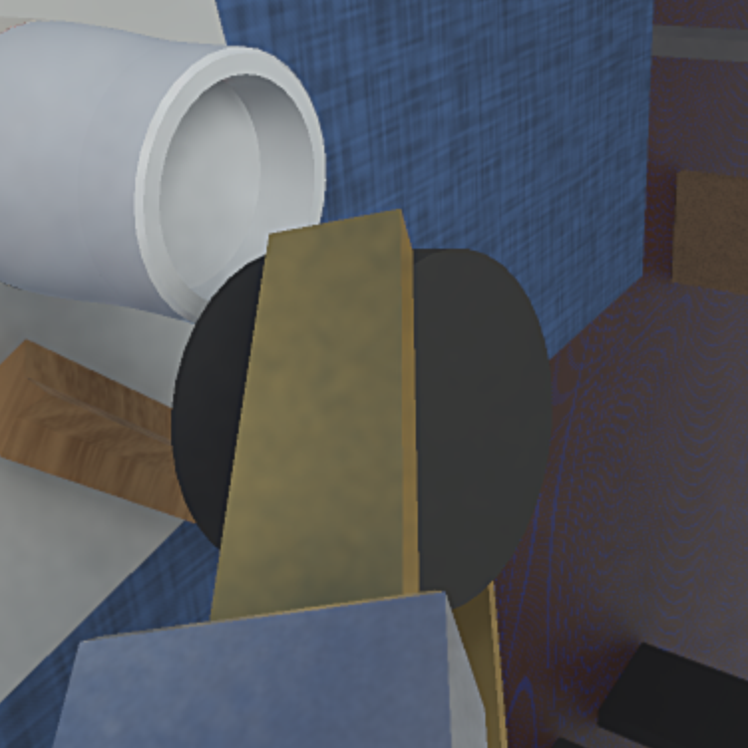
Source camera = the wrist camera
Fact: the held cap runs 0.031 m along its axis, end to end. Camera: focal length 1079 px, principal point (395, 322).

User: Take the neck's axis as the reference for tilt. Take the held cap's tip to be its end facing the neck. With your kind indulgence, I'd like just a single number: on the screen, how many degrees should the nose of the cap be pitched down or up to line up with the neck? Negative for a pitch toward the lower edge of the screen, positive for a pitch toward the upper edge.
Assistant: +7.3°
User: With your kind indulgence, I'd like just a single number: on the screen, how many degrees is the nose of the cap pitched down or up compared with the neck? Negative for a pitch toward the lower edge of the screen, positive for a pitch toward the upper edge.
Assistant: -7.3°
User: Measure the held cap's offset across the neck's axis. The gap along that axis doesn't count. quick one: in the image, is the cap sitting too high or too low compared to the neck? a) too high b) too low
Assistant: b
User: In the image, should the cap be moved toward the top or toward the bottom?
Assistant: Top
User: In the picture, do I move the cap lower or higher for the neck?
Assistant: Move it higher in the picture.
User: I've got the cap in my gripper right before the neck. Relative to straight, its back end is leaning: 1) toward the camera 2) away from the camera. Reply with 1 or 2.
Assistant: 1
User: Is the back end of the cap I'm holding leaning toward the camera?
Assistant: Yes.
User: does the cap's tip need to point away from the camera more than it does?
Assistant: no
